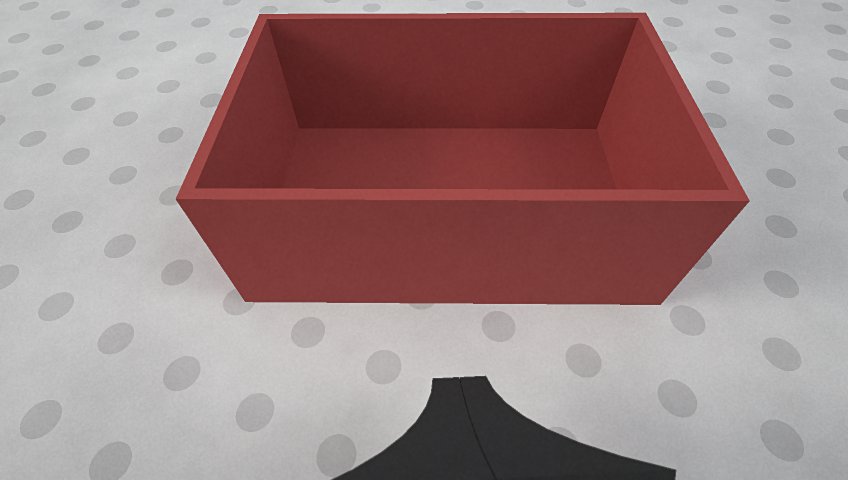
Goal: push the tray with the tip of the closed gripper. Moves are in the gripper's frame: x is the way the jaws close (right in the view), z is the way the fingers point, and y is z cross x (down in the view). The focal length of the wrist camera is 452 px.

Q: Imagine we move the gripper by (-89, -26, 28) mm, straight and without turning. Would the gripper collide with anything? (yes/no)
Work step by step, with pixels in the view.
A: Path of the gripper's tip: (459, 390) to (165, 280)
Height above the table: 29 mm to 30 mm
Nothing is in the way.
Answer: no

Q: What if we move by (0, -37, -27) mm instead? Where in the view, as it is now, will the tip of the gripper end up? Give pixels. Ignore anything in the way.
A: (469, 287)

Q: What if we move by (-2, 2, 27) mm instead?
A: (444, 352)
